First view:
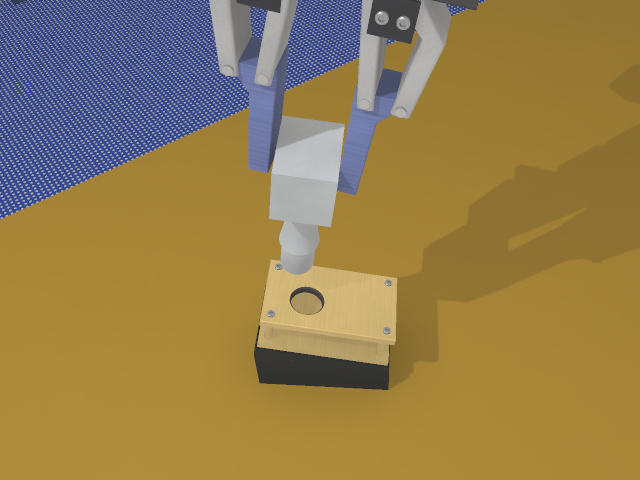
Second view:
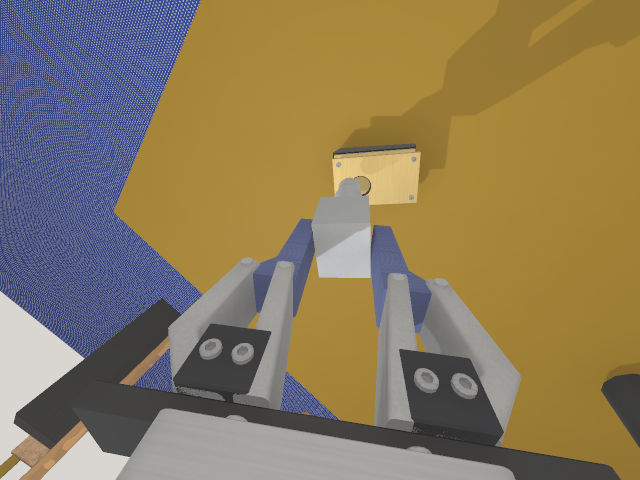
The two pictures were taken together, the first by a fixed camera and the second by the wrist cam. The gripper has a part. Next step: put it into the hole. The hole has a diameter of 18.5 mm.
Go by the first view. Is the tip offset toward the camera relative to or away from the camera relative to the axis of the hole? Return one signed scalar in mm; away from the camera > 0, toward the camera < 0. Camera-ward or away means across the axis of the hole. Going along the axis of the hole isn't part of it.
6.3
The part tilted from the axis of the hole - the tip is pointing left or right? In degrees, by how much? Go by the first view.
right, 1 deg
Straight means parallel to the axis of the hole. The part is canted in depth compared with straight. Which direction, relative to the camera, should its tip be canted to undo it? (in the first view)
Toward the camera
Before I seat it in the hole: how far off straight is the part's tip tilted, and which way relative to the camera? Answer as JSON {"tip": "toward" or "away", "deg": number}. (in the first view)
{"tip": "away", "deg": 6}
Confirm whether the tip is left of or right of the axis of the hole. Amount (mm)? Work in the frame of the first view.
left, 9.4 mm
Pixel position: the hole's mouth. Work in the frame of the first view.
(307, 300)
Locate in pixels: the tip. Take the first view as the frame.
(296, 261)
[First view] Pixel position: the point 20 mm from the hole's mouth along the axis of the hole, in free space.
(311, 278)
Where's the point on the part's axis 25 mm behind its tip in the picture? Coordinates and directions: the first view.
(299, 235)
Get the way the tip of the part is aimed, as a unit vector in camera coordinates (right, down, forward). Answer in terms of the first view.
[-0.09, 0.58, 0.81]
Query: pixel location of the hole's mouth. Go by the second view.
(360, 186)
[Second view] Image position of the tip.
(349, 187)
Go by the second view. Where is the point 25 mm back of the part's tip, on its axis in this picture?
(348, 200)
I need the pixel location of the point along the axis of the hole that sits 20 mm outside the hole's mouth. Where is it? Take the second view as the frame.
(360, 192)
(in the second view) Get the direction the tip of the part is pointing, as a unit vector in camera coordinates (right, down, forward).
[0.14, -0.54, 0.83]
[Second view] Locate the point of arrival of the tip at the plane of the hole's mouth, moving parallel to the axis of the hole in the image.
(350, 180)
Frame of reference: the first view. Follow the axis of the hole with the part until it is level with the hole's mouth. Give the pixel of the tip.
(292, 289)
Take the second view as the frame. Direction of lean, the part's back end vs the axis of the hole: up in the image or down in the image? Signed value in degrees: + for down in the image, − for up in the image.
6
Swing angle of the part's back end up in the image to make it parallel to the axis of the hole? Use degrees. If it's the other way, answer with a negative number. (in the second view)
6
